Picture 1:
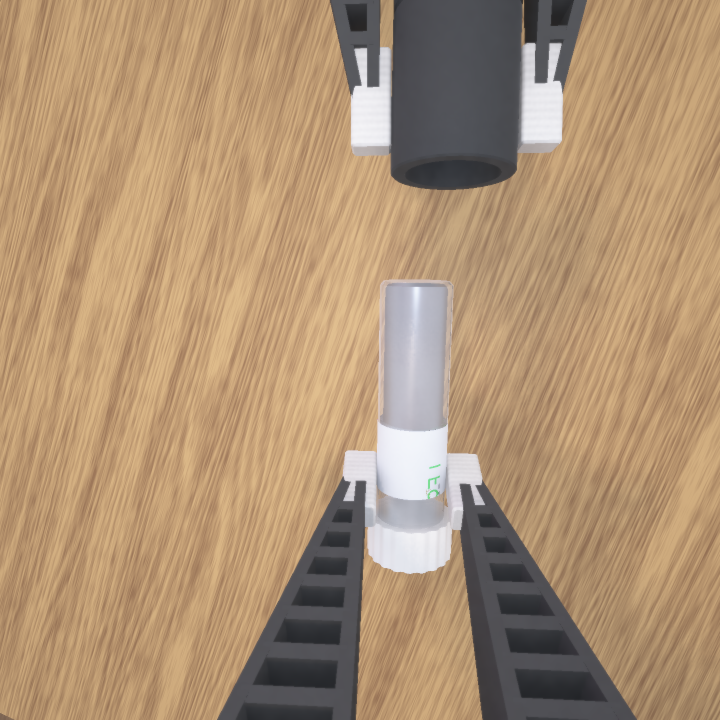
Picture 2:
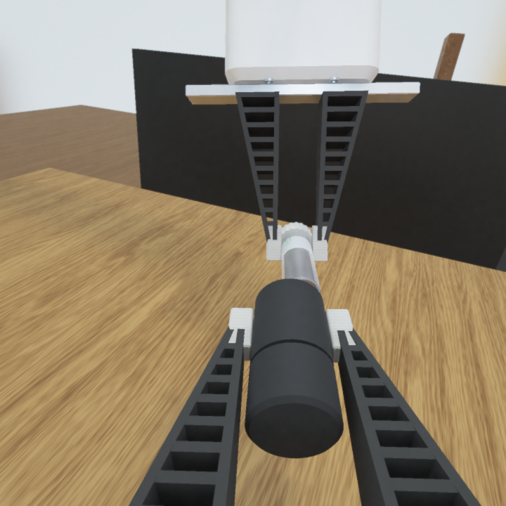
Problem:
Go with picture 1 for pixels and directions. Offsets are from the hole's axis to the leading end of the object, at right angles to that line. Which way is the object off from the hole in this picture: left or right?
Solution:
left
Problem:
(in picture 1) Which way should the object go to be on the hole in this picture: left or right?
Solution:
right
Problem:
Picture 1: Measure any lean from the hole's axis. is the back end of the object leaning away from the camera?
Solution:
yes
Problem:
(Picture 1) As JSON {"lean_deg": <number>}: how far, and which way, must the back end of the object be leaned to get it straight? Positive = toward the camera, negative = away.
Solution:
{"lean_deg": 7.3}
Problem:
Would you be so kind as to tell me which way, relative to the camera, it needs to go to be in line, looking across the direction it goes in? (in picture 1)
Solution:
Toward the camera
